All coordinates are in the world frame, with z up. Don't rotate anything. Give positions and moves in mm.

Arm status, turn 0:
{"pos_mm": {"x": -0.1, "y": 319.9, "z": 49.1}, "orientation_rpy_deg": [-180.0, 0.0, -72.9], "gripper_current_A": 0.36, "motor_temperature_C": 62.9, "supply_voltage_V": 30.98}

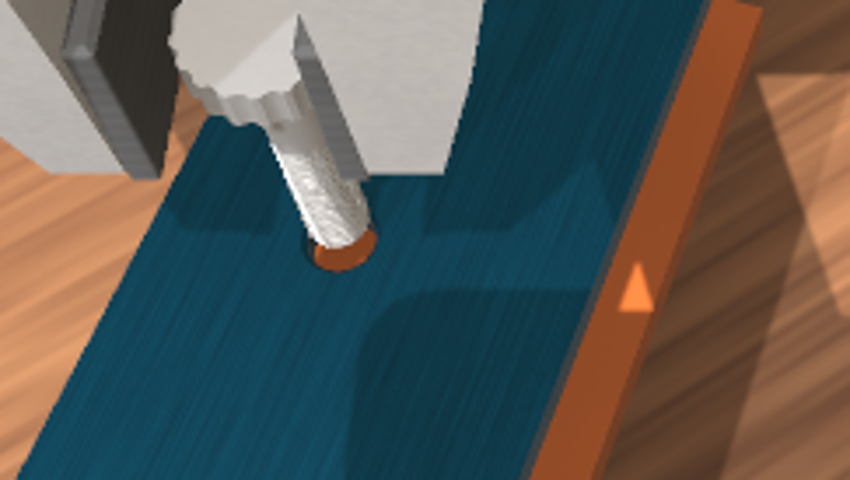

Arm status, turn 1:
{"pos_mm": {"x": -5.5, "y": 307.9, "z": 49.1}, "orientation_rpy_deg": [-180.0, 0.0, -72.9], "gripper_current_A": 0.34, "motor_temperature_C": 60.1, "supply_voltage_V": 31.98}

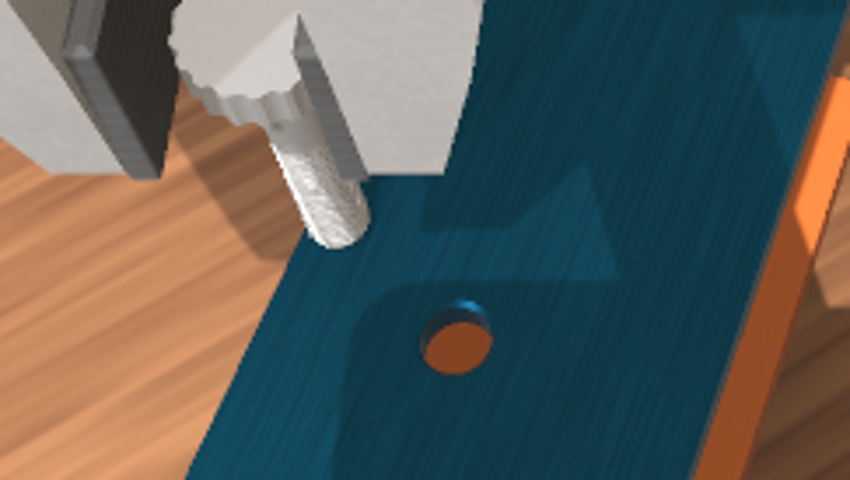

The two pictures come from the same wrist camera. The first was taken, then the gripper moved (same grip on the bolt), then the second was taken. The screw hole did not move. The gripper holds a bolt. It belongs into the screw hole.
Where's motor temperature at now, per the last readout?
60.1 C
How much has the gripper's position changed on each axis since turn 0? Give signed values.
{"x": -5.4, "y": -12.0, "z": 0.0}
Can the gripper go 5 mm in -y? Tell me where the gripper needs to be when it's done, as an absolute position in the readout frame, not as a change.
{"x": -5.5, "y": 302.9, "z": 49.1}
